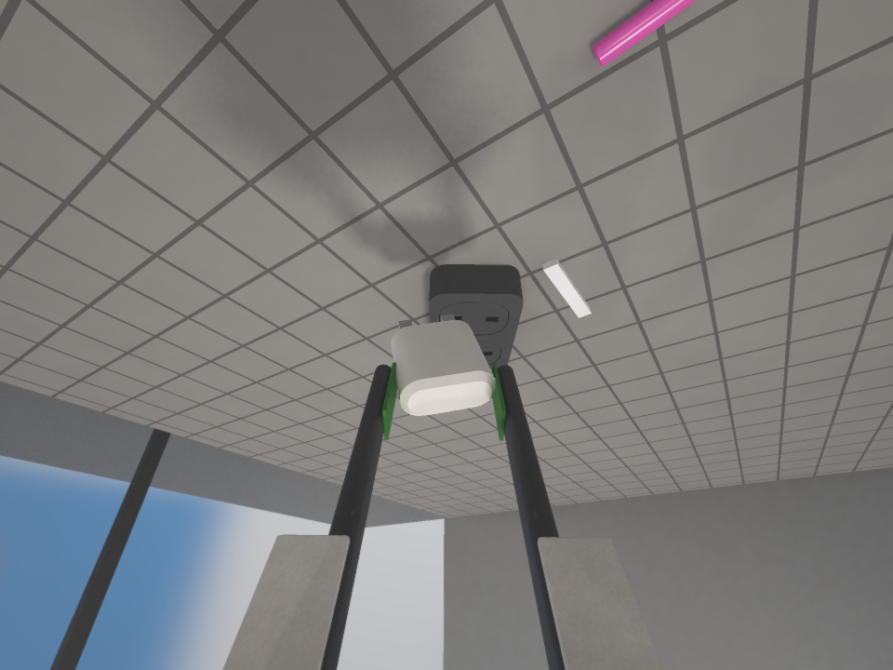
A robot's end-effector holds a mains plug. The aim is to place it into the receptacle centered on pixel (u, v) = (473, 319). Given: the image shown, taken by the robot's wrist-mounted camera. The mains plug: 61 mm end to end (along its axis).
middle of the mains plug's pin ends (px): (426, 320)
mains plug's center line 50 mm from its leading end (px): (445, 381)
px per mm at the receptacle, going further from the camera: 1.0
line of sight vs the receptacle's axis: 54 degrees
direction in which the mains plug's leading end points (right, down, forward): [-0.19, -0.52, 0.84]
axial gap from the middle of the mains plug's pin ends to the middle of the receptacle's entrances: 19.9 mm
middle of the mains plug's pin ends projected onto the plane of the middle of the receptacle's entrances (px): (427, 290)
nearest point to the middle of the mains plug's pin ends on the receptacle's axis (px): (475, 347)

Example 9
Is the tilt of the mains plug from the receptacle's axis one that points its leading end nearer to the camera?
no

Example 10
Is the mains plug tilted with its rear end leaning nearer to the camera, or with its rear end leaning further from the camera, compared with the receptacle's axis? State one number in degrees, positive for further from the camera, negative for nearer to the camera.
-23

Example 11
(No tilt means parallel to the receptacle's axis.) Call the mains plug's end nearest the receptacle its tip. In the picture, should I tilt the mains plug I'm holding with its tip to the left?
No

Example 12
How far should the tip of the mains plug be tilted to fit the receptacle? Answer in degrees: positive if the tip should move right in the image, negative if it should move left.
+12°

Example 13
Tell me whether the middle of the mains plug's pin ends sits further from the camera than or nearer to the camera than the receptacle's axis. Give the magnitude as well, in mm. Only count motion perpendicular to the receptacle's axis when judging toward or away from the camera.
nearer, 26.9 mm

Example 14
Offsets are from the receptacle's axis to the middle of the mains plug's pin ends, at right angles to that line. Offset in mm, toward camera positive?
26.9 mm
